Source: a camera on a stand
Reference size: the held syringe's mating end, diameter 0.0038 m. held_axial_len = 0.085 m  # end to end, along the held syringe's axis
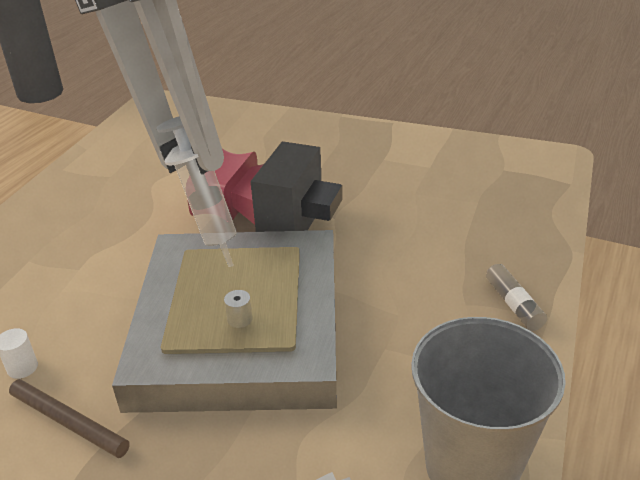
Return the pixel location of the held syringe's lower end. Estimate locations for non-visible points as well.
(230, 265)
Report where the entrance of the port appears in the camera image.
(237, 298)
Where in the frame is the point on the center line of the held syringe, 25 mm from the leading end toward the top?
(216, 226)
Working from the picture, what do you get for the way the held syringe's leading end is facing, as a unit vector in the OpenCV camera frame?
[0.27, 0.87, 0.41]
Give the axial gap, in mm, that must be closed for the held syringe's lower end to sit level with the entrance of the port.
16 mm
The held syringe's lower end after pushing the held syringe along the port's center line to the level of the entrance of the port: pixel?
(233, 287)
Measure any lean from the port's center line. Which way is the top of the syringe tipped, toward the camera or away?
away
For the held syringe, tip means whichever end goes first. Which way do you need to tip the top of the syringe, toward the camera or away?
toward
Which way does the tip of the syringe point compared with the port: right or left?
Right
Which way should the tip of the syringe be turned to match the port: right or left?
Left
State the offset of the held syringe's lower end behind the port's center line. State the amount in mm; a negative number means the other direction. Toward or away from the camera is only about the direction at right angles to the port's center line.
9
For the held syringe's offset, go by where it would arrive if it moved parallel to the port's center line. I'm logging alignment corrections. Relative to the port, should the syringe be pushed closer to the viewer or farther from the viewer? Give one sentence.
It should be pushed closer to the viewer.
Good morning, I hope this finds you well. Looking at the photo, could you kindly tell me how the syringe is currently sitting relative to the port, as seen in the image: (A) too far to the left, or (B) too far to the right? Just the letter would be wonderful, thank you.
A
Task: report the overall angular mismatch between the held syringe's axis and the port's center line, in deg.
18 degrees
